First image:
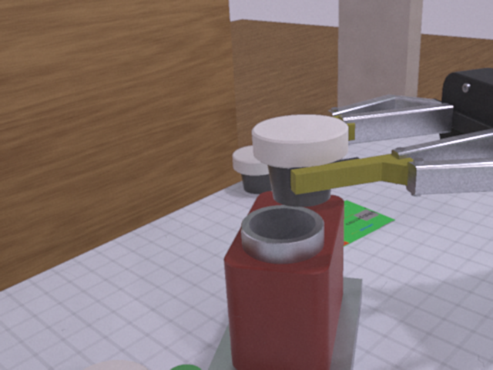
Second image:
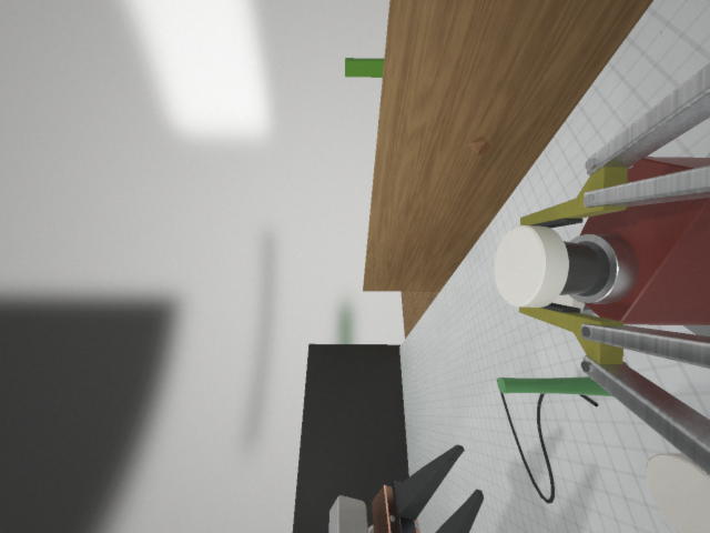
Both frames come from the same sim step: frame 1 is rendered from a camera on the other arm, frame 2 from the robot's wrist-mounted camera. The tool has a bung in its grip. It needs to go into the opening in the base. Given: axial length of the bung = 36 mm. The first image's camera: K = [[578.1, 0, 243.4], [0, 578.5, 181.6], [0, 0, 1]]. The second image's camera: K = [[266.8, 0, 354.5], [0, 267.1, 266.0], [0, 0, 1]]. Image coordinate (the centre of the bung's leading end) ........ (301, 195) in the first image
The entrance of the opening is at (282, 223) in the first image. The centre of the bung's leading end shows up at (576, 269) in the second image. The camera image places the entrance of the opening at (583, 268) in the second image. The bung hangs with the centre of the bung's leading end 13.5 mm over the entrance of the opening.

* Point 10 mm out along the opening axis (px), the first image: (281, 205)
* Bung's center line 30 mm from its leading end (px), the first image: (299, 138)
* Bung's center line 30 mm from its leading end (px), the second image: (524, 266)
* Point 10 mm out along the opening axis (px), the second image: (567, 268)
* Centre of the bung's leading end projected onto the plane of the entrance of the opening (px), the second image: (599, 269)
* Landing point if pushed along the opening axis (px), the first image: (302, 219)

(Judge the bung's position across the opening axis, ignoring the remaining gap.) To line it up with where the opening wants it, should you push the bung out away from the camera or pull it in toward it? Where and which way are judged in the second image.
Push out

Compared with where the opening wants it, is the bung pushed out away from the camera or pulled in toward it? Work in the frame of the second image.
Pulled in

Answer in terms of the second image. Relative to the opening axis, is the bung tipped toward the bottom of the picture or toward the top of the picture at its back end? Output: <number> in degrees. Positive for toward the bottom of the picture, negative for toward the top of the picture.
-2
